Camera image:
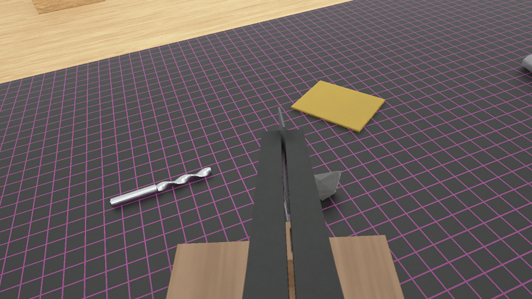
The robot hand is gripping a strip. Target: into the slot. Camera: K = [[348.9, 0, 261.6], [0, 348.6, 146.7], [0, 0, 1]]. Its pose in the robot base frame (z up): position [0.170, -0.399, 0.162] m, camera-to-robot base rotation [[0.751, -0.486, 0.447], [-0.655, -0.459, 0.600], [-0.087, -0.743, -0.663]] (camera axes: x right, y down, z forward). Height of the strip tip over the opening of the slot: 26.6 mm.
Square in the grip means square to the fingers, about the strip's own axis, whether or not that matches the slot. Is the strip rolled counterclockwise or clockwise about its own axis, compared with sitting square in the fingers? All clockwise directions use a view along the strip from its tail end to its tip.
Counterclockwise

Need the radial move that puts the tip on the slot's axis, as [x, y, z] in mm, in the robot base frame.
[4.5, 2.6, 0.0]

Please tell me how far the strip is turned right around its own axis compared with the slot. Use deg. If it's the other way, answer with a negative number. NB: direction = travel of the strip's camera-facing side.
+6

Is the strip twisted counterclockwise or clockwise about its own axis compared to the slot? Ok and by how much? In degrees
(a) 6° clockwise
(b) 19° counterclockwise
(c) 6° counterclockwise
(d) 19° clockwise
c

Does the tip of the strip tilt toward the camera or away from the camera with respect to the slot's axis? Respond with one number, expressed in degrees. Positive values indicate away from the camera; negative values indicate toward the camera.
-4

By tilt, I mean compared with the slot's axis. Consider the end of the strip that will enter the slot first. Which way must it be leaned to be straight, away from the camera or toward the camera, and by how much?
Away from the camera, 4°

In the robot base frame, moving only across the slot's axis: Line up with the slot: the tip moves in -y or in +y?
+y

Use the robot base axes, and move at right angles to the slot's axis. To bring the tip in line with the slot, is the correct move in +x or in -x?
+x

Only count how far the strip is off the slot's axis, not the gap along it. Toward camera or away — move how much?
4.9 mm away from the camera.

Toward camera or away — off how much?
4.9 mm toward the camera.

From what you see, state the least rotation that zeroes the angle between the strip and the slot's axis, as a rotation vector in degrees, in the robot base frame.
[3, -3, 0]
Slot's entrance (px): (292, 239)
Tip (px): (286, 210)
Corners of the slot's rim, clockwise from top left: (289, 228), (293, 227), (295, 251), (291, 252)
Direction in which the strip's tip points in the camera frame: [0.08, 0.79, 0.61]
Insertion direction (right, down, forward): [0.09, 0.74, 0.66]
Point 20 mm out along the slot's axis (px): (291, 210)
